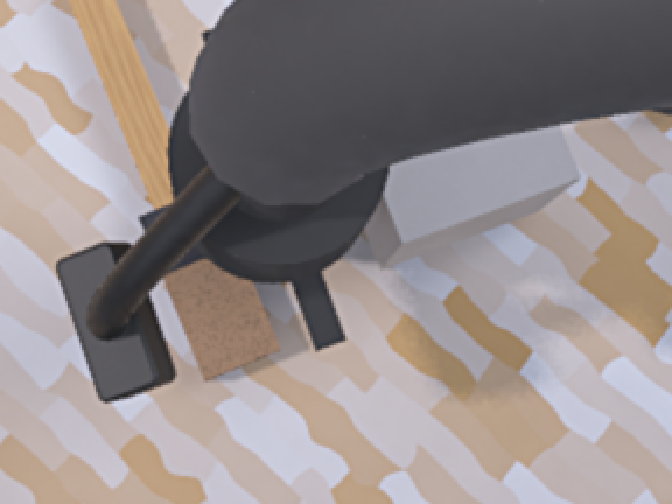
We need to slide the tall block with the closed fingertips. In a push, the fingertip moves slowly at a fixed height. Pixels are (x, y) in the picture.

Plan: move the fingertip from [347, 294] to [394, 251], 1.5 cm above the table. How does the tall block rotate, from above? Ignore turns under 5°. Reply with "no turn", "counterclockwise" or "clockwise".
no turn
